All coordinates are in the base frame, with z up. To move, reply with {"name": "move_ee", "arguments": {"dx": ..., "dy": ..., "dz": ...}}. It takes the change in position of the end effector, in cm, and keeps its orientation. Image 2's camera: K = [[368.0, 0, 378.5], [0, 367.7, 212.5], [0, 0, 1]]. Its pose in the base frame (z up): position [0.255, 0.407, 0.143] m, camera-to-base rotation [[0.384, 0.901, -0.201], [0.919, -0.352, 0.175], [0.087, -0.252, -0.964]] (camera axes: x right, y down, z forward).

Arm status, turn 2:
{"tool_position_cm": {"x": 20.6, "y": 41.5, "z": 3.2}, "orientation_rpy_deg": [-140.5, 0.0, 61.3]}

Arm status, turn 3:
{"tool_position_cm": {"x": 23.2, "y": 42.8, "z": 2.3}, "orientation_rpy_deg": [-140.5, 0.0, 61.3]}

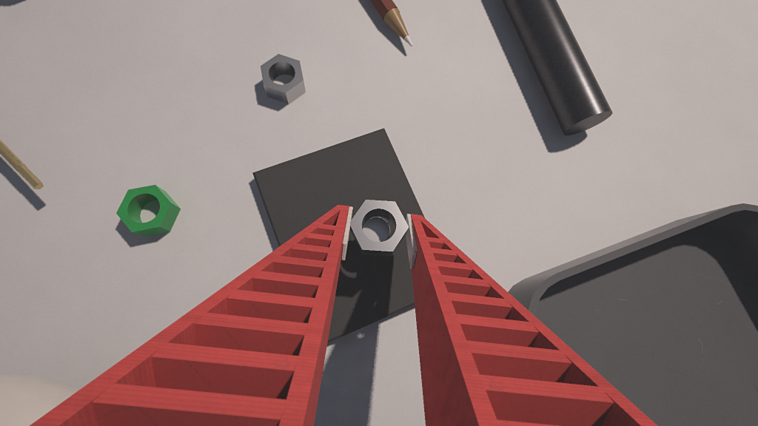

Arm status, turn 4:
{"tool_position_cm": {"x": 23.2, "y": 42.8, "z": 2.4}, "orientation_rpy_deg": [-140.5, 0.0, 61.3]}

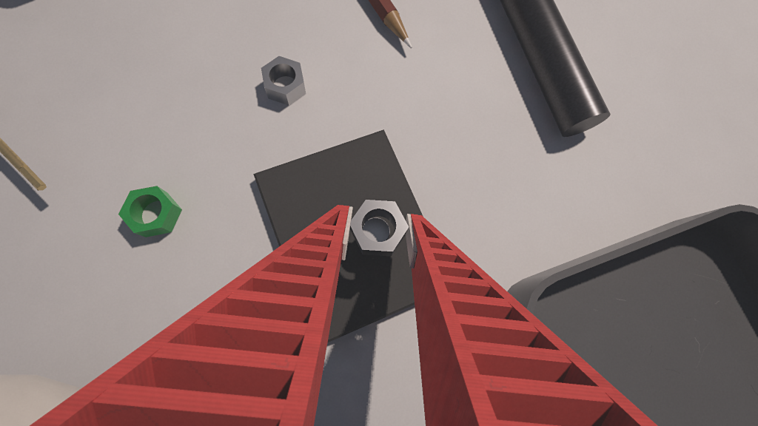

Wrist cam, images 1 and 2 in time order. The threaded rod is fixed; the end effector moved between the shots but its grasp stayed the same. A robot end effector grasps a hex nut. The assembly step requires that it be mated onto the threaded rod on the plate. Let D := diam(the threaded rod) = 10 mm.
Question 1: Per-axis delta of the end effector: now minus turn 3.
{"x": 0.0, "y": 0.0, "z": 0.1}
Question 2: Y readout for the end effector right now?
42.8 cm
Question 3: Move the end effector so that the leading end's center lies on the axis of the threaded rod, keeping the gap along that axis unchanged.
{"name": "move_ee", "arguments": {"dx": -0.1, "dy": 0.0, "dz": 0.0}}
